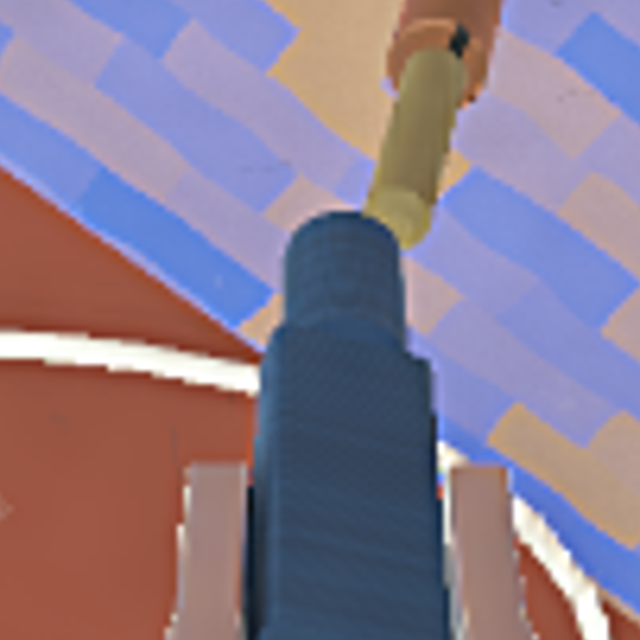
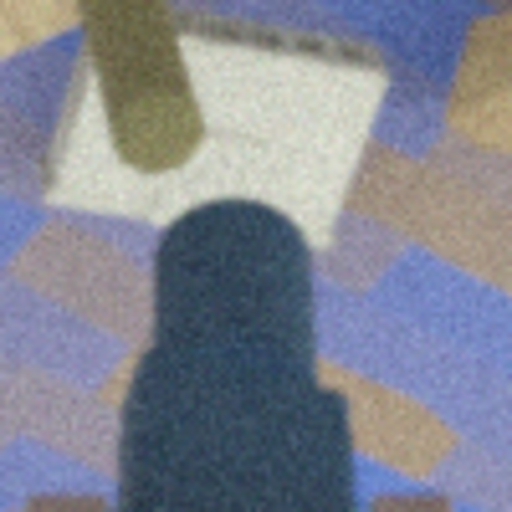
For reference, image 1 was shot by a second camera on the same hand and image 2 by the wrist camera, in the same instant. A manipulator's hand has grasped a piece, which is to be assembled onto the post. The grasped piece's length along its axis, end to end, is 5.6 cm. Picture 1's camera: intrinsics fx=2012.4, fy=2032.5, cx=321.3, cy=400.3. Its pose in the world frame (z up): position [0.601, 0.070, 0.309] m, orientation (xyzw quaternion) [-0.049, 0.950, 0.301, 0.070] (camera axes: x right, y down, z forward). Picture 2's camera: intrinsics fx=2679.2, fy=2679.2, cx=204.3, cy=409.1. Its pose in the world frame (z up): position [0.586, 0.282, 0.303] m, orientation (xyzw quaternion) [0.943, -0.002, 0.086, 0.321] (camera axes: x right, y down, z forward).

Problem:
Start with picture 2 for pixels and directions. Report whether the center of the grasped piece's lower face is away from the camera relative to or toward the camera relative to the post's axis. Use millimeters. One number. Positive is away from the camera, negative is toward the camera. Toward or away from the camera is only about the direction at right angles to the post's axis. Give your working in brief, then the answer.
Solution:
Picture 2: leading end at [232, 262], post at [161, 145]
Picture 1: leading end at [343, 261], post at [394, 227]
Let g be the gap along the axis, d the offset away from picture 2's camera, and s the offset to the right in picture 2
s ≈ 2.6 mm
In picture 2 it looks 9.6 mm out along the axis: 0.55 g + 0.84 d - 0.01 s = 9.6
In picture 1 it looks 4.4 mm out along the axis: 0.51 g - 0.78 d + 0.37 s = 4.4
Solving: g = 12.1 mm, d = 3.5 mm
Answer: 3.5
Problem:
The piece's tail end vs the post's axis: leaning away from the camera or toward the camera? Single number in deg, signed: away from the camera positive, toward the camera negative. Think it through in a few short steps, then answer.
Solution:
Leading end at [232, 262]
20 mm back along its center line: [235, 425]
If it were straight, that would be at [283, 428]
The difference has a component of 14.5 px toward the camera
At about 11.44 px/mm, that's 14.5 / 11.44 = 1.3 mm
Its tail end leans asin(1.3 / 20) = 4° that way, so its leading end points away from the camera
Answer: -4
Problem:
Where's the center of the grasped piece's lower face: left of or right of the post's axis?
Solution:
Right
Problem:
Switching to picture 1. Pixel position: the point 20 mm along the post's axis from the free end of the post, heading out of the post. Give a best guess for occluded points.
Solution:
[365, 334]
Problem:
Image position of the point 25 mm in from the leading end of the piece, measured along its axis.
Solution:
[345, 417]
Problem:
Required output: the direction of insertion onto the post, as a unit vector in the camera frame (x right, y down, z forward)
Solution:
[0.16, -0.56, 0.81]
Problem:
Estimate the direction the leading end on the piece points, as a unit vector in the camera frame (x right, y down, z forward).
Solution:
[0.00, -0.59, 0.80]
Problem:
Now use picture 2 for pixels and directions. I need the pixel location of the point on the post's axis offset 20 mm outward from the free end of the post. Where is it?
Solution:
[204, 295]
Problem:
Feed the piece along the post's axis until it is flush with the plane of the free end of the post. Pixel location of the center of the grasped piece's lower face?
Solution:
[205, 173]
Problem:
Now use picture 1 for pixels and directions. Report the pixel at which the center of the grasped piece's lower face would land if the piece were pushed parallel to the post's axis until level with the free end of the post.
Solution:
[361, 199]
